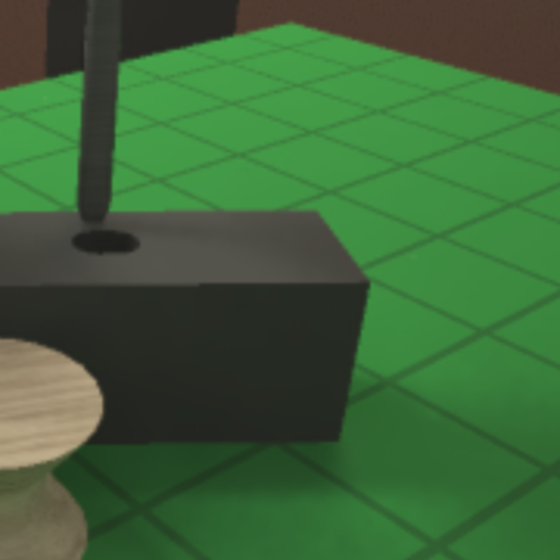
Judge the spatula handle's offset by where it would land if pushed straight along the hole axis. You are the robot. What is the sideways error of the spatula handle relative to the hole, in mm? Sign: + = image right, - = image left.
-3 mm
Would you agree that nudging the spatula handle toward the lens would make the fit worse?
No
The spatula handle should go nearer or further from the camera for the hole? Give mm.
Nearer, 10 mm.
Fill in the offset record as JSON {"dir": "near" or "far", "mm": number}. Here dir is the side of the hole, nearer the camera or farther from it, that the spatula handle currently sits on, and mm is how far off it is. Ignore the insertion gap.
{"dir": "far", "mm": 10}
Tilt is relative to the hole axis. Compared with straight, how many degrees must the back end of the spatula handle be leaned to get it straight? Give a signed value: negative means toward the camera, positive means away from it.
-15°
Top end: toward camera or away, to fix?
toward
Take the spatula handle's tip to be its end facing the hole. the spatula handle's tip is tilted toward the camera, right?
yes
